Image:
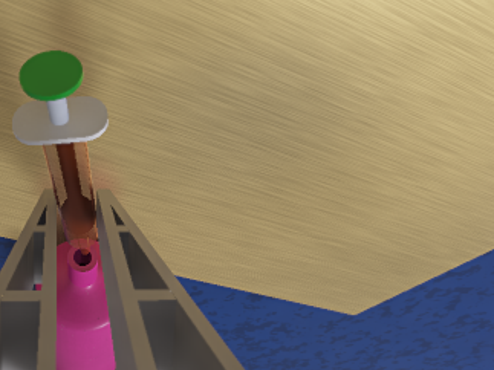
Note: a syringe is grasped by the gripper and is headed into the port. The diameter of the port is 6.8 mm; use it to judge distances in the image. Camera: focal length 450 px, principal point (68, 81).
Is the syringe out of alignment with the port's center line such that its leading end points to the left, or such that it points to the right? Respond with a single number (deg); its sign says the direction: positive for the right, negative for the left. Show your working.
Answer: Leading end at (85, 250)
50 mm back along its center line: (70, 172)
If it were straight, that would be at (85, 157)
The difference has a component of 15.5 px to the left
At about 3.7 px/mm, that's 15.5 / 3.7 = 4.2 mm
Its rear end leans asin(4.2 / 50) = 5° that way, so its leading end points to the right
=> 5

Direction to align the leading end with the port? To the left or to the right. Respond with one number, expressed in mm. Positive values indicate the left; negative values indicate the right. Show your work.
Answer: Leading end at (85, 250), port at (82, 257)
Gap along the axis ≈ 10.6 mm
Pushed straight in, it lands at (85, 265)
Its miss has a component of 2.5 px to the right
Scale that way ≈ 2.74 px/mm
Offset = 2.5 / 2.74 = 0.9 mm
=> 0.9

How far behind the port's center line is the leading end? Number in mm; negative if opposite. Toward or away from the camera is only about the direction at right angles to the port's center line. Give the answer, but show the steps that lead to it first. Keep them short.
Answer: Leading end at (85, 250), port at (82, 257)
Gap along the axis ≈ 10.6 mm
Pushed straight in, it lands at (85, 265)
Its miss has a component of 8.0 px toward the viewer
Scale that way ≈ 2.63 px/mm
Offset = 8.0 / 2.63 = 3.0 mm
=> -3.0

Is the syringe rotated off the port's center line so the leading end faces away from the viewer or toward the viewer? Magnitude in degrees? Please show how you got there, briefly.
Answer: If it were straight, the syringe would be seen about 28° from end-on
It's seen about 23° from end-on
Its rear end leans 28 - 23 = 5° toward the viewer, so its leading end points away from the viewer
=> away, 5°
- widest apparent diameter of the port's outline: 19 px
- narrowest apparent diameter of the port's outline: 18 px
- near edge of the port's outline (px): (82, 266)
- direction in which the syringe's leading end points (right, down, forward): [0.11, 0.69, 0.72]
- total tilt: 7°
